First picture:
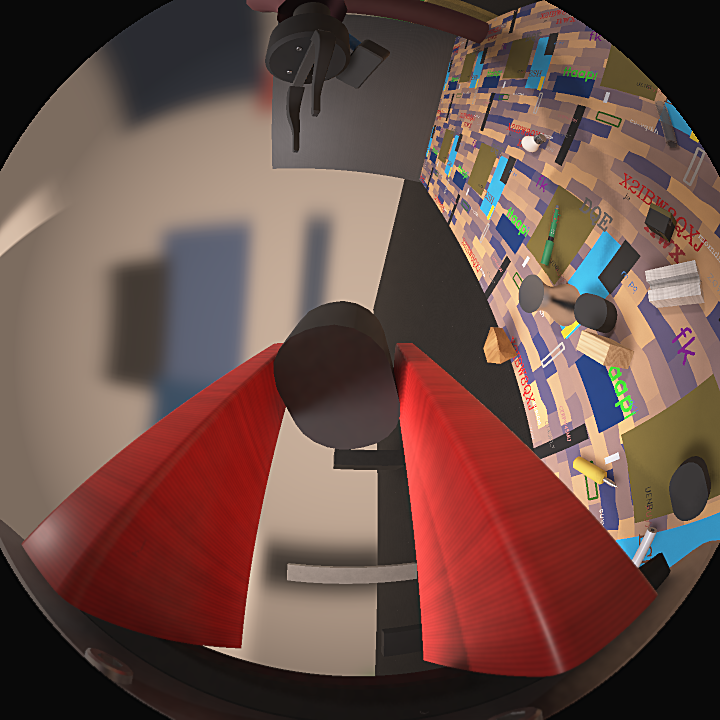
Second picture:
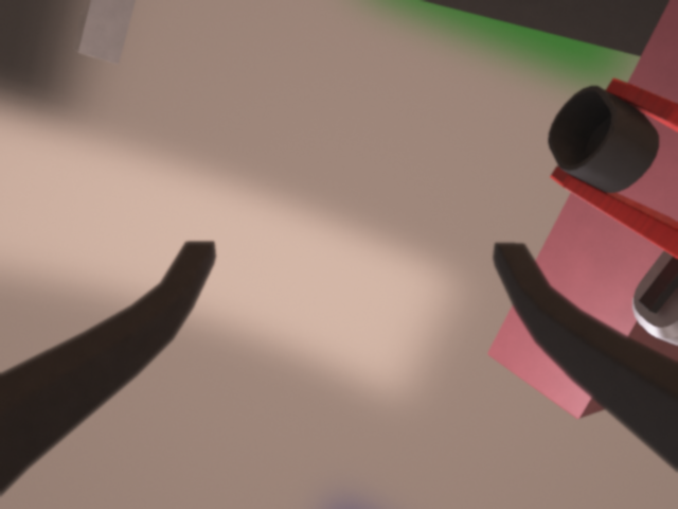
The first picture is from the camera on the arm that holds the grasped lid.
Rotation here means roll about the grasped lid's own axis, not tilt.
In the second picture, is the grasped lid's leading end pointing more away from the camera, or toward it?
Toward

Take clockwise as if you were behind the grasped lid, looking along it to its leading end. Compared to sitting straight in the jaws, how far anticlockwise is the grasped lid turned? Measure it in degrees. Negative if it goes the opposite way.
16

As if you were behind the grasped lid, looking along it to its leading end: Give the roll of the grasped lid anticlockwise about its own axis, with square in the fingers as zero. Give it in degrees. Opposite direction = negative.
16

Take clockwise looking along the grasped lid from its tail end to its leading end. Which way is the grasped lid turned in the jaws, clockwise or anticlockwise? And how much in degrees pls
Anticlockwise, 16 deg

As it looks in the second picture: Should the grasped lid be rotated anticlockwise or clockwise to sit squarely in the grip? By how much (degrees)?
Anticlockwise, 16 deg
